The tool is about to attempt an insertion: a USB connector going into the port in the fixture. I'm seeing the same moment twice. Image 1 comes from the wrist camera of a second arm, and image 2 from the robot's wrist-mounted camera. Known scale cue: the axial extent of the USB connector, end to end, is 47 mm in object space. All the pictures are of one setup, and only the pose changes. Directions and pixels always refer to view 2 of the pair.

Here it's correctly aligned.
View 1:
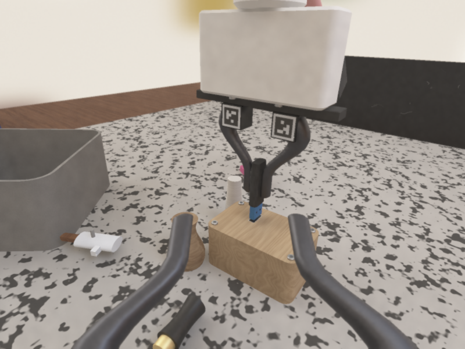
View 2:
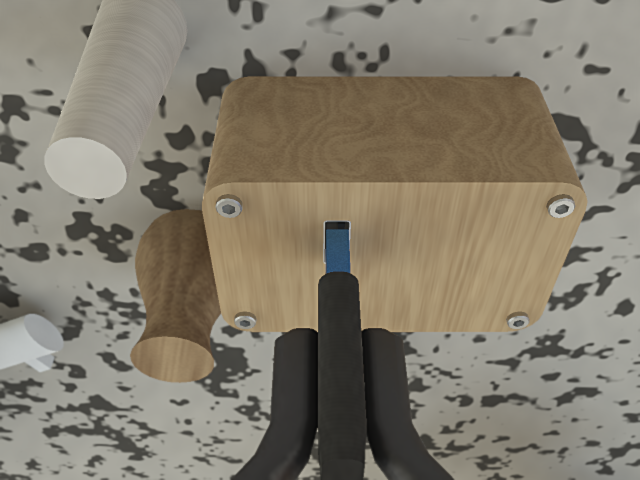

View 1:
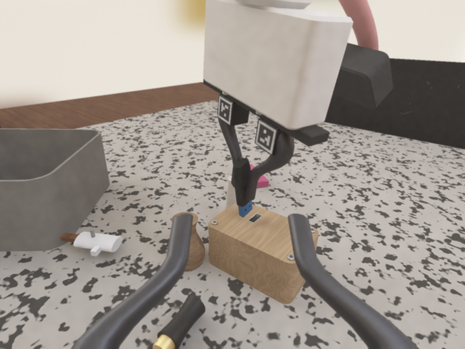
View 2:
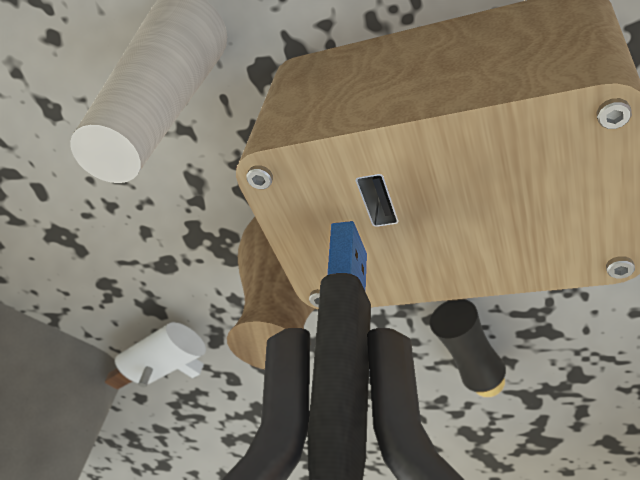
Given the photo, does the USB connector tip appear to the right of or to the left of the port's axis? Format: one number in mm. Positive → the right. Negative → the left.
-4.2
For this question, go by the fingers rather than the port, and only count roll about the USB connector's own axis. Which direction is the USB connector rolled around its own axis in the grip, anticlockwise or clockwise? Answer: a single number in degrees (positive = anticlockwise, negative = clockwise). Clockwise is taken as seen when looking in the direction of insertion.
16
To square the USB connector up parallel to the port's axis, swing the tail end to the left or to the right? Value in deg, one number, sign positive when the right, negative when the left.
-6
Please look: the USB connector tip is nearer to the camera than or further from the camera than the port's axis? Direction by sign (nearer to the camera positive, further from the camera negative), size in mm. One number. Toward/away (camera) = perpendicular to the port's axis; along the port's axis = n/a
-6.5
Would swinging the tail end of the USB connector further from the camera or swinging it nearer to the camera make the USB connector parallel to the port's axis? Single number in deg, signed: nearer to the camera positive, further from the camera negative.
12
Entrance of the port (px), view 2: (377, 201)
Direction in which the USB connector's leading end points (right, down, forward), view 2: [0.07, -0.83, 0.55]

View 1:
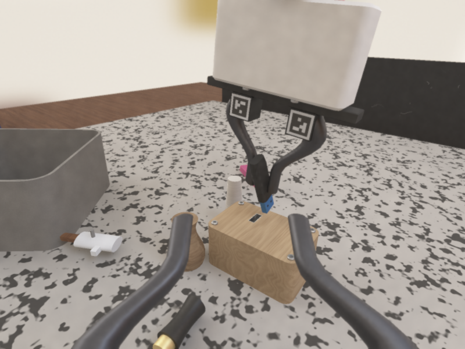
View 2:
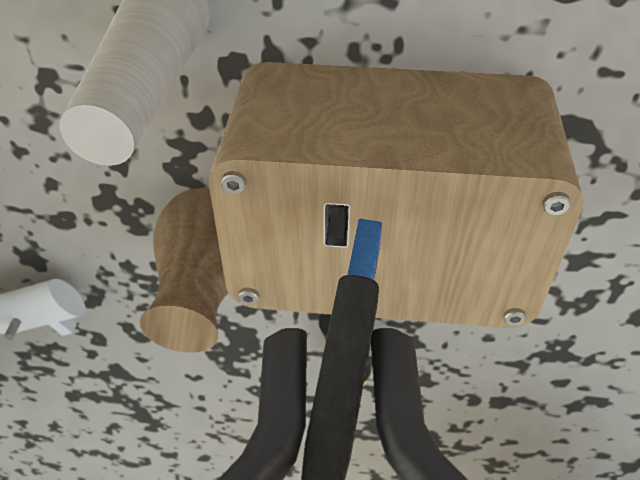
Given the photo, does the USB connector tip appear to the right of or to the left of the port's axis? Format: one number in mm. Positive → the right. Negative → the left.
6.9
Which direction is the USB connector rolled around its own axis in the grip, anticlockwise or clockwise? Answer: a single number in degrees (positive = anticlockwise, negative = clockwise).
3
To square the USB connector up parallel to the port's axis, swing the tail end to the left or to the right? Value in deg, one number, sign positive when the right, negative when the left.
6
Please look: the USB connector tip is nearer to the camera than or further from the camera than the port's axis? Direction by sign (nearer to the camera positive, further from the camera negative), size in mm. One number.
7.0
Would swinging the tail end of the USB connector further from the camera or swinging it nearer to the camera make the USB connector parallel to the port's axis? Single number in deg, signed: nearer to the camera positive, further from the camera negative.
18
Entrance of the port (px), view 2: (336, 225)
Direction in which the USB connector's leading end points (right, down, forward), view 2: [0.20, -0.88, 0.43]
